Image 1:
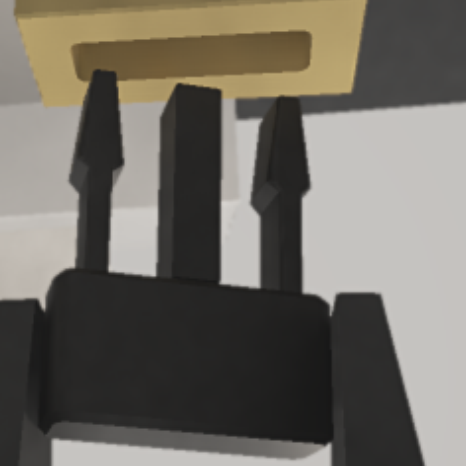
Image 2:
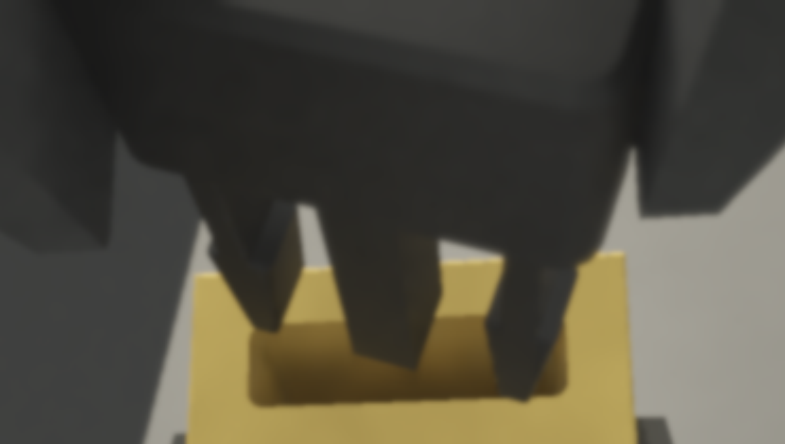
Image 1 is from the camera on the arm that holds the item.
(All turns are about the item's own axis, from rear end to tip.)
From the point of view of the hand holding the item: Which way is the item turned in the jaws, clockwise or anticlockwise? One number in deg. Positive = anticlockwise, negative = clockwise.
-19
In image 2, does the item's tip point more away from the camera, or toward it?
Away
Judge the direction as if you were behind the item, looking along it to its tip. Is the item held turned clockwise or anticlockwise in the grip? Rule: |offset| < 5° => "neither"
Clockwise
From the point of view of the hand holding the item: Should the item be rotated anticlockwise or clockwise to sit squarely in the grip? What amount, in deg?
Anticlockwise, 19°
